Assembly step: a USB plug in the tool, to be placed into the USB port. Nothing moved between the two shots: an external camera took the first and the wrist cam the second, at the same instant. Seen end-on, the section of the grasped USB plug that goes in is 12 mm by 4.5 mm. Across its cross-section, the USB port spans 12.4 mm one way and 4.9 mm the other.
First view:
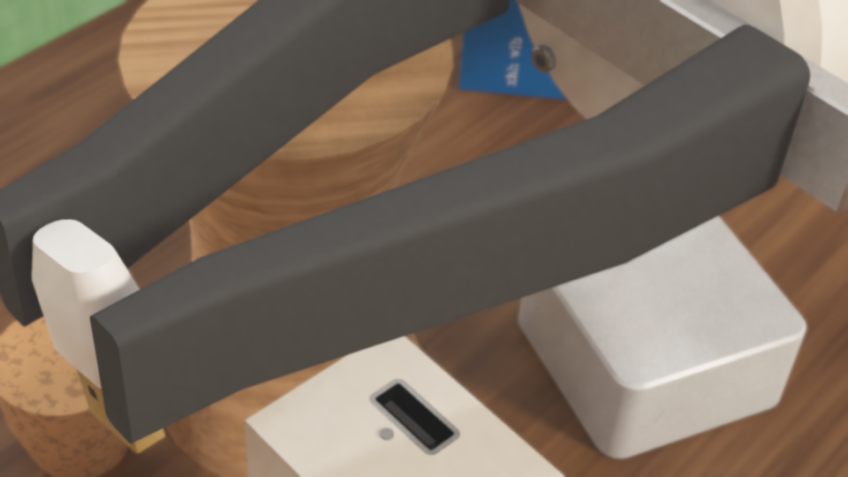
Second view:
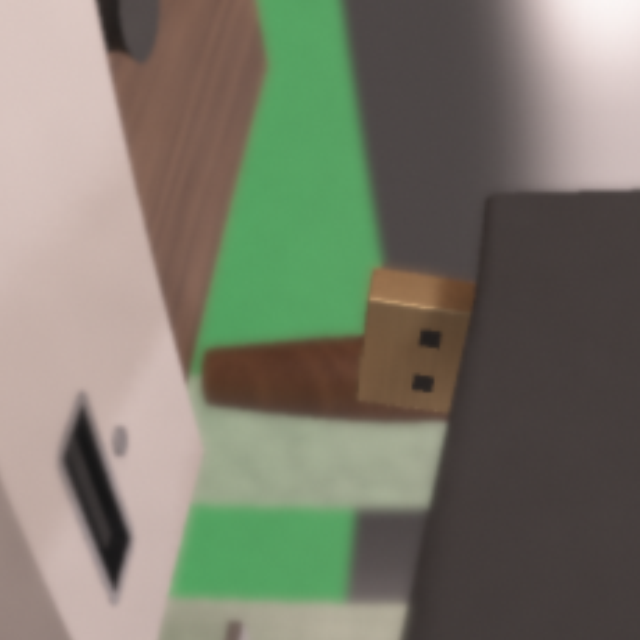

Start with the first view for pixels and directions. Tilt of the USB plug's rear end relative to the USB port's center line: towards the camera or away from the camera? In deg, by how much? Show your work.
Tip at (127, 424)
20 mm back along its center line: (92, 307)
If it were straight, that would be at (112, 324)
The difference has a component of 20.5 px away from the camera
At about 6.04 px/mm, that's 20.5 / 6.04 = 3.4 mm
Its rear end leans asin(3.4 / 20) = 10° that way, so its tip points towards the camera
Final answer: 10° away

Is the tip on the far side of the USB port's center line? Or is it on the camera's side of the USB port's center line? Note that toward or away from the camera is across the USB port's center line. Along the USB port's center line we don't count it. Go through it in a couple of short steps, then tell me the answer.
The first view: tip at (127, 424), USB port at (414, 416)
The second view: tip at (362, 333), USB port at (97, 501)
Let g be the gap along the axis, d the offset away from the first view's camera, and s the offset to the right in the first view
s ≈ -39.6 mm
In the first view it looks -4.4 mm out along the axis: 0.62 g + 0.78 d + 0.12 s = -4.4
In the second view it looks 22.5 mm out along the axis: 0.94 g + 0.07 d - 0.34 s = 22.5
Solving: g = 10.2 mm, d = -7.6 mm
Final answer: Camera's side

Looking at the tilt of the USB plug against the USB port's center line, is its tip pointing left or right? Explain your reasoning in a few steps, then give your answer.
Tip at (127, 424)
20 mm back along its center line: (92, 307)
If it were straight, that would be at (112, 324)
The difference has a component of 22.4 px left
At about 8.25 px/mm, that's 22.4 / 8.25 = 2.7 mm
Its rear end leans asin(2.7 / 20) = 8° that way, so its tip points right
Final answer: Right

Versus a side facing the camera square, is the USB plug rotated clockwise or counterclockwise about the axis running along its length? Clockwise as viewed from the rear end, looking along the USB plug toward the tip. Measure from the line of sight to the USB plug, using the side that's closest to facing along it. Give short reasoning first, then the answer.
Across its tip, its midline runs from (112, 433) to (141, 416)
Square to the camera, that would run from (110, 430) to (143, 419)
So it's rolled about 21° counterclockwise
Final answer: Counterclockwise

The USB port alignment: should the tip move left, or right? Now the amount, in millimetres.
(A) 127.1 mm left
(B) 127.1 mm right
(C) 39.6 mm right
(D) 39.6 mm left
C
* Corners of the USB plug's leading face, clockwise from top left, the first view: (89, 412), (117, 395), (166, 437), (137, 455)
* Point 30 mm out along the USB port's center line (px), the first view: (426, 273)
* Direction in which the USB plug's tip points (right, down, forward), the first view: [0.09, 0.81, 0.58]
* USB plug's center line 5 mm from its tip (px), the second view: (420, 342)
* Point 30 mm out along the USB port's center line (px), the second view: (592, 507)
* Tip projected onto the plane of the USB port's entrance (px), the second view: (247, 333)
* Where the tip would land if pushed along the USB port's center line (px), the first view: (134, 470)

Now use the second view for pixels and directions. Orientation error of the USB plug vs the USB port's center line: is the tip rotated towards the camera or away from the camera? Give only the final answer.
Towards

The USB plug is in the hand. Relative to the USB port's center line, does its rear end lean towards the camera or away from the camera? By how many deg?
9° away
